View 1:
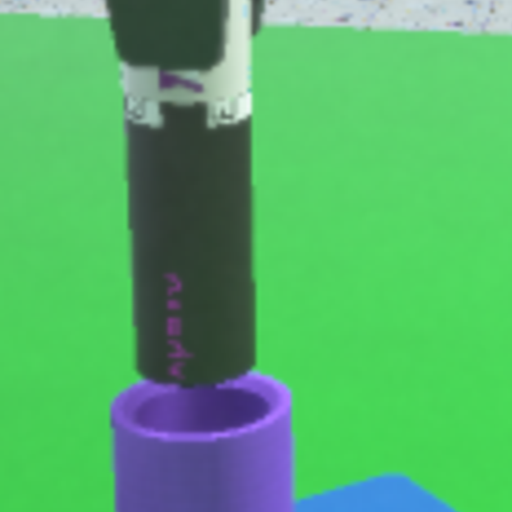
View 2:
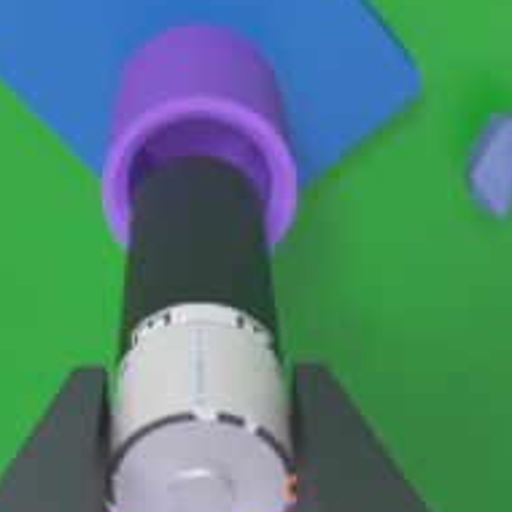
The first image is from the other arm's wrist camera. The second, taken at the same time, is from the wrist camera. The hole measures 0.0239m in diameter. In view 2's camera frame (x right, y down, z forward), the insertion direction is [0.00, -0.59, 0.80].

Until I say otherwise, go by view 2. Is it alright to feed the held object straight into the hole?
Yes. It's lined up and straight, so push it straight in.
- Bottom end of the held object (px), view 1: (196, 365)
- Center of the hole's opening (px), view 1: (202, 402)
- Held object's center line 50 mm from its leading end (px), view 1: (187, 94)
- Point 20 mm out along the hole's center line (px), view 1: (198, 298)
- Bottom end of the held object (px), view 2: (197, 217)
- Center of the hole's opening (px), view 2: (199, 193)
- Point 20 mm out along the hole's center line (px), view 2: (200, 249)
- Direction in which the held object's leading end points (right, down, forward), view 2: [0.00, -0.59, 0.80]
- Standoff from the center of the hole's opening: 6.9 mm
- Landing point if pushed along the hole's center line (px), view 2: (196, 198)
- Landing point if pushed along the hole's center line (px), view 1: (197, 401)
